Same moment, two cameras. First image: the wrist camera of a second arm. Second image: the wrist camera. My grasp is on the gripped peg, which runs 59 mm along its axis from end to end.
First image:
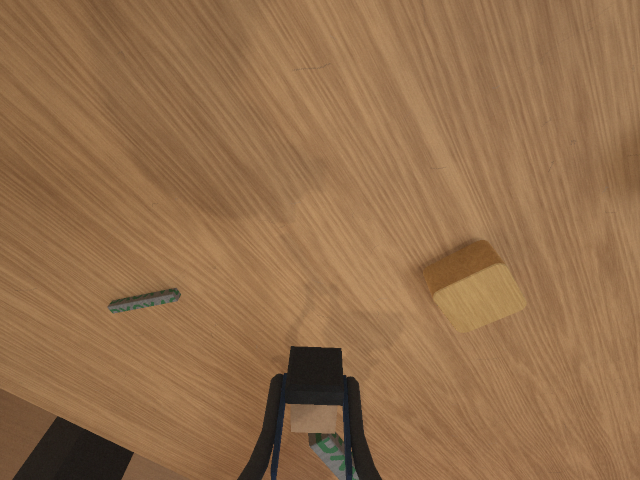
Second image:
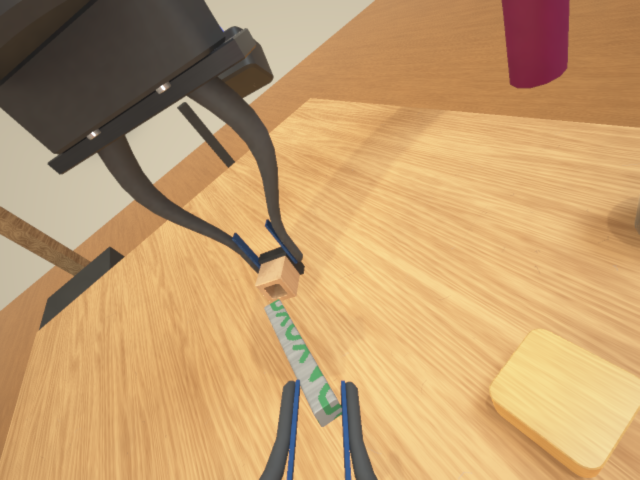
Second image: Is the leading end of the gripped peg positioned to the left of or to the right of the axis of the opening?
right
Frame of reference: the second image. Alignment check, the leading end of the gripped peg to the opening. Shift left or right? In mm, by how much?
1.4 mm left
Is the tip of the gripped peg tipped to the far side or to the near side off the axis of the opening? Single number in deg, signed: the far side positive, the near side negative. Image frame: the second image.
24
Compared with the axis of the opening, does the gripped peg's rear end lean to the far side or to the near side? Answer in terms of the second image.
near side
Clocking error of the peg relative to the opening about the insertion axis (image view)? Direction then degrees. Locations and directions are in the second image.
CW 9 deg
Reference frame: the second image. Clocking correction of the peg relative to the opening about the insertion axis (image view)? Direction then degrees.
CCW 9 deg
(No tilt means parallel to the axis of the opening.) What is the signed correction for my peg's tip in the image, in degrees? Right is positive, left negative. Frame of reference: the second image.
22°
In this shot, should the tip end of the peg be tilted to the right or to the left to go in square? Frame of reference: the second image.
It should be tilted to the right.
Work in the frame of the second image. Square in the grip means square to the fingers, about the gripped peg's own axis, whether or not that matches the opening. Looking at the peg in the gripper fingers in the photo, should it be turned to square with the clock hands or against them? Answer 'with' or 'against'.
with
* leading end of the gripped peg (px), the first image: [317, 432]
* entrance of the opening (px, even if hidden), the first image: [313, 412]
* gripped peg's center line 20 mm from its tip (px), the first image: [342, 461]
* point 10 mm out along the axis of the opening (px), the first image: [313, 430]
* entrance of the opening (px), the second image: [275, 291]
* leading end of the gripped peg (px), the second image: [274, 309]
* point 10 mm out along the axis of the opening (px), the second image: [272, 307]
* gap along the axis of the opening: 11.1 mm
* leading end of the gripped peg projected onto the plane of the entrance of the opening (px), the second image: [278, 290]
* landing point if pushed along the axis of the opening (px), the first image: [318, 412]
